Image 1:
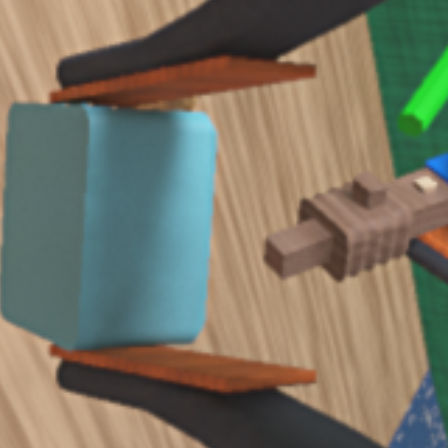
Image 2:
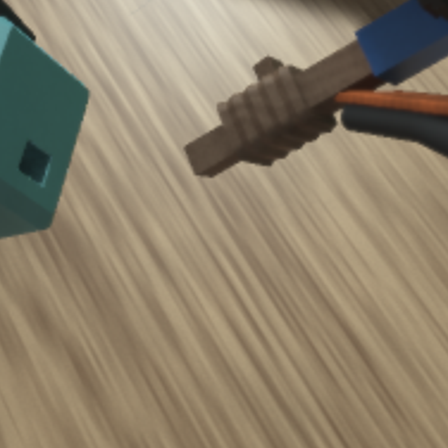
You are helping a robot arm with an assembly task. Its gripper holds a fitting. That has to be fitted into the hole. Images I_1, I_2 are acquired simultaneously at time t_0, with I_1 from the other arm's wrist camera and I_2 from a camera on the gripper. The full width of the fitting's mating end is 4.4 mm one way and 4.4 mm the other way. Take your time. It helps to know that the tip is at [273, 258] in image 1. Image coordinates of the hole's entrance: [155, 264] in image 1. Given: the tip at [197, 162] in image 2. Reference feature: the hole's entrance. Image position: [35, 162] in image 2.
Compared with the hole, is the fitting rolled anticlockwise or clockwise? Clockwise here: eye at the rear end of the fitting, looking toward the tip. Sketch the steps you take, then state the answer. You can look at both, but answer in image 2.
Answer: Across its tip, its midline runs from [191, 148] to [203, 177]
Matched to the hole, that would run from [195, 150] to [198, 175]
So it's rolled about 27° anticlockwise
Answer: anticlockwise
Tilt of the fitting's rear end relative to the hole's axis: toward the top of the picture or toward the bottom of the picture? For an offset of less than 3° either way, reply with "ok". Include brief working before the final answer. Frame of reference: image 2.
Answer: Tip at [197, 162]
30 mm back along its center line: [385, 54]
If it were straight, that would be at [396, 118]
The difference has a component of 65.8 px toward the top of the picture
At about 7.9 px/mm, that's 65.8 / 7.9 = 8.3 mm
Its rear end leans asin(8.3 / 30) = 16° that way, so its tip points toward the bottom of the picture
Answer: up
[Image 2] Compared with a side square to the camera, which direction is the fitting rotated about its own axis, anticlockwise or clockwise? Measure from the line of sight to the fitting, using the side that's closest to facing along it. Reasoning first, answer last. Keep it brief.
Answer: Across its tip, its midline runs from [191, 148] to [203, 177]
Square to the camera, that would run from [189, 148] to [205, 176]
So it's rolled about 19° clockwise
Answer: clockwise
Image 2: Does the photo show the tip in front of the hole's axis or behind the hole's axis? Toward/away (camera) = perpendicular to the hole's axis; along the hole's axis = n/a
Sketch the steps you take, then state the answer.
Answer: Image 2: tip at [197, 162], hole at [35, 162]
Image 1: tip at [273, 258], hole at [155, 264]
Let g be the gap along the axis, d the offset away from image 2's camera, and s the offset downward in image 2
s ≈ 5.0 mm
In image 2 it looks 20.1 mm out along the axis: 0.74 g + 0.68 d - 0.02 s = 20.1
In image 1 it looks 15.6 mm out along the axis: 0.86 g - 0.34 d - 0.37 s = 15.6
Solving: g = 22.4 mm, d = 5.3 mm
Answer: behind
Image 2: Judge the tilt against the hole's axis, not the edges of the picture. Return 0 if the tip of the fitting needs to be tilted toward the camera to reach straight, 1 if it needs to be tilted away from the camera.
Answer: 1
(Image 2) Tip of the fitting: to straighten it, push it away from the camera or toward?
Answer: Away
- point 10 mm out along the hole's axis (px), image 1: [226, 263]
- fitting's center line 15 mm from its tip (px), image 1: [364, 223]
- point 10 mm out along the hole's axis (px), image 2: [91, 149]
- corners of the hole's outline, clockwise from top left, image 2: [28, 139], [51, 156], [42, 185], [19, 168]
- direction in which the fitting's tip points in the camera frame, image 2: [-0.84, 0.49, 0.22]
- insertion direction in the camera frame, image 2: [-0.89, 0.23, 0.40]
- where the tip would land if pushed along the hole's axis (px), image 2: [69, 190]
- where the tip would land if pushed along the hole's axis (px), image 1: [125, 259]
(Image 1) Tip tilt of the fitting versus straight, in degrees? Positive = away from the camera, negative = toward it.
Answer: +6°
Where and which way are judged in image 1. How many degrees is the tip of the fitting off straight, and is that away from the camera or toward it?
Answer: 6°, away from the camera
